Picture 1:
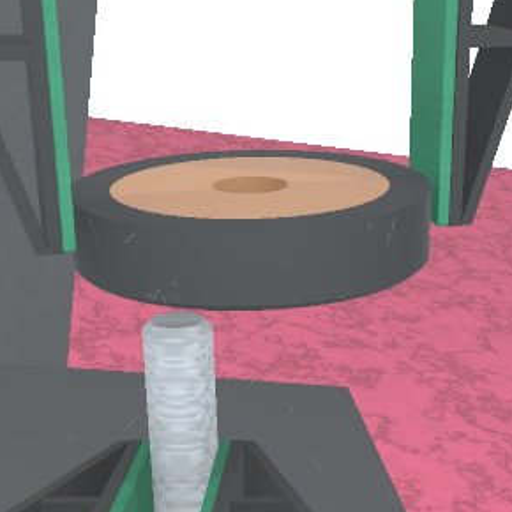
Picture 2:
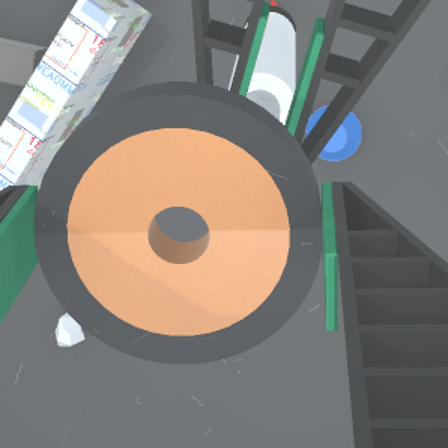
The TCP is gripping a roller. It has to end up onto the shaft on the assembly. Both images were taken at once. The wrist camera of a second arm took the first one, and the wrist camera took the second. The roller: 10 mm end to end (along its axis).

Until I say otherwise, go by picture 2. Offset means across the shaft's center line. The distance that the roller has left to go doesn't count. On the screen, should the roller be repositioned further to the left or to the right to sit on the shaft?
It should be repositioned further to the right.
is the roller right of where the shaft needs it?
no
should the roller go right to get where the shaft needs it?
yes
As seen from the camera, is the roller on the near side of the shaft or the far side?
far
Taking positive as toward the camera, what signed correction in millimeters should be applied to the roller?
+4.2 mm
